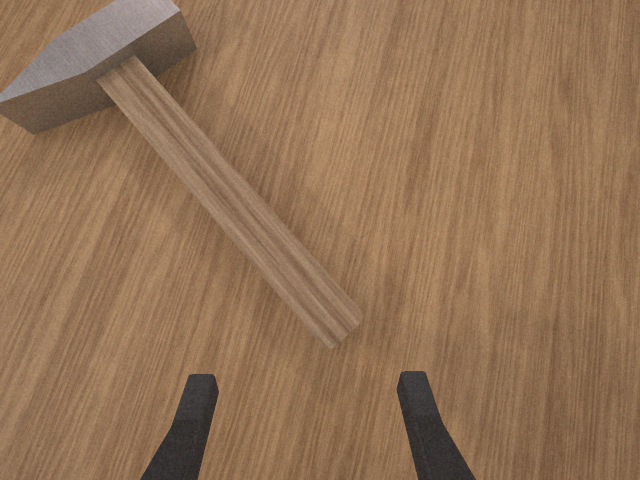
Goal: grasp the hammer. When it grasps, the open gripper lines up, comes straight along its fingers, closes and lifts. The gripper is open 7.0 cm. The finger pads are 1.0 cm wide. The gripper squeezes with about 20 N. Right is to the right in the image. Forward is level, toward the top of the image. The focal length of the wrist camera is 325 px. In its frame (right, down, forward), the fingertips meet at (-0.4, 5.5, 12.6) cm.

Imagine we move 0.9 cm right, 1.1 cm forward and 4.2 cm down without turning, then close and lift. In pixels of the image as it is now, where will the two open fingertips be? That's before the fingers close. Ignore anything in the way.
(258, 342) and (393, 341)

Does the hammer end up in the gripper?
No.

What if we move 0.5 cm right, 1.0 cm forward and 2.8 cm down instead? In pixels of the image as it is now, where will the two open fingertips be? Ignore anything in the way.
(245, 346) and (392, 345)

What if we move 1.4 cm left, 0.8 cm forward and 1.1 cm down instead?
(191, 358) and (357, 356)
